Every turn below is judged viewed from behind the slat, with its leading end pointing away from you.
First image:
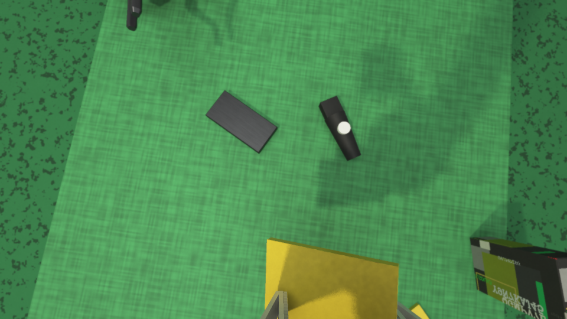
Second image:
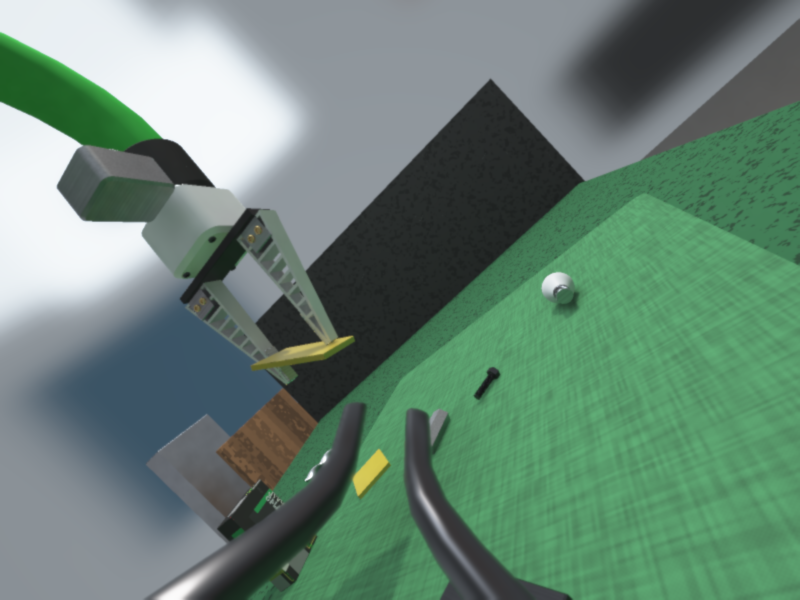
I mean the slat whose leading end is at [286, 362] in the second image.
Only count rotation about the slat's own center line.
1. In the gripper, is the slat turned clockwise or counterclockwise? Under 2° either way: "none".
Counterclockwise

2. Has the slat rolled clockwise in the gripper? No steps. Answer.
No

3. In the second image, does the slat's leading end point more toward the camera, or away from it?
Toward
